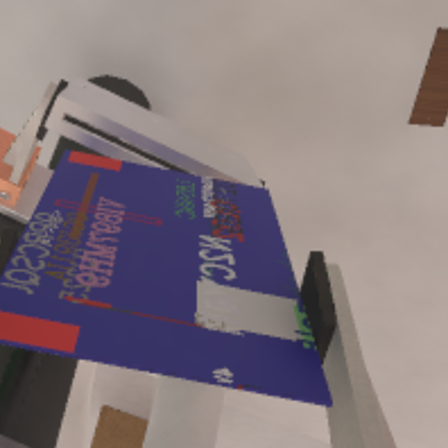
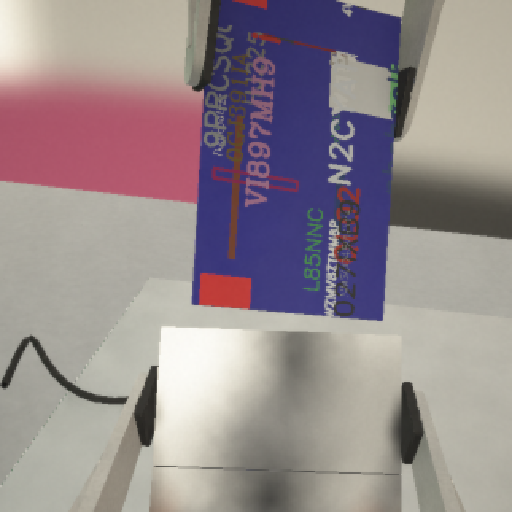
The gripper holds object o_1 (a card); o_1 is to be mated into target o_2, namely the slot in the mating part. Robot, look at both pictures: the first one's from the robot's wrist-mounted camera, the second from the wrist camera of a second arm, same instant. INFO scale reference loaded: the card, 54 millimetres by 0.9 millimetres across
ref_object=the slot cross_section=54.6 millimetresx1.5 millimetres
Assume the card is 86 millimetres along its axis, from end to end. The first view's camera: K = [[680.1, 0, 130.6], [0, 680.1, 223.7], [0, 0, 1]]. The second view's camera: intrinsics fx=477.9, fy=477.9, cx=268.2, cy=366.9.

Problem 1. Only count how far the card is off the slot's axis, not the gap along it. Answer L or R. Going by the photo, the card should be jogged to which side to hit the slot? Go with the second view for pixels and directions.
L
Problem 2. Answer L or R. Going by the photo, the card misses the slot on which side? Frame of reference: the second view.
R
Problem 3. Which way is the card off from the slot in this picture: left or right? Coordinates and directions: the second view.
right
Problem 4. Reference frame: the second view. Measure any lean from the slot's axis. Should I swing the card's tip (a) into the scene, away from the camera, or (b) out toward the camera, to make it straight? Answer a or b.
b
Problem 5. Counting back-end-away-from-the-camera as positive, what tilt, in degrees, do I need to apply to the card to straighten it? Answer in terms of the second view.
7 degrees
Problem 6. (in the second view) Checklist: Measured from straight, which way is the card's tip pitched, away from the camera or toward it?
The tip is pitched 7° away from the camera.
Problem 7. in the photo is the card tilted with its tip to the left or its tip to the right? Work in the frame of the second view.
left
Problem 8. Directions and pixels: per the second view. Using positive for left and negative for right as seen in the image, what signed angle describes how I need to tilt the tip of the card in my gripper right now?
-2°
